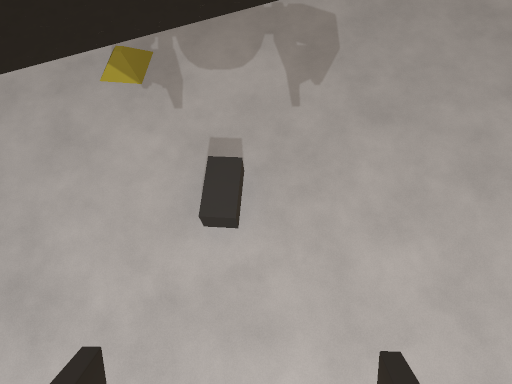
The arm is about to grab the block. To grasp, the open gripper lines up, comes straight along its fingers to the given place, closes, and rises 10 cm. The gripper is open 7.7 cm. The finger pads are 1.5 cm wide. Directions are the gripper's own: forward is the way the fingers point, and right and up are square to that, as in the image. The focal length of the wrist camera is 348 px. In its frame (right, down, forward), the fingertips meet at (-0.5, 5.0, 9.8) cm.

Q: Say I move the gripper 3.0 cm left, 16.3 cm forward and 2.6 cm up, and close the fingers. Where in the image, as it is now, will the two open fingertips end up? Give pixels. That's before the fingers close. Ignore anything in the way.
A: (164, 173) and (271, 172)

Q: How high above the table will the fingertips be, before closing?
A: 3.0 cm

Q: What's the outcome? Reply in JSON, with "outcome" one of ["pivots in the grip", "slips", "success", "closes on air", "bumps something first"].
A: {"outcome": "closes on air"}

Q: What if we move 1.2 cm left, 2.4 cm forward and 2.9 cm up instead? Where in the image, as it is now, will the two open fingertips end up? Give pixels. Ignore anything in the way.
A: (92, 241) and (324, 241)

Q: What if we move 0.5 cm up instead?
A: (102, 353) and (379, 357)

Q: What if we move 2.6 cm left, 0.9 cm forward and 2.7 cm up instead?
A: (23, 266) and (283, 268)

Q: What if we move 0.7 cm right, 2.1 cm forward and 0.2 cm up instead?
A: (153, 319) and (382, 322)

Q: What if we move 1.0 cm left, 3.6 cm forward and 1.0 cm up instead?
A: (120, 276) and (323, 277)
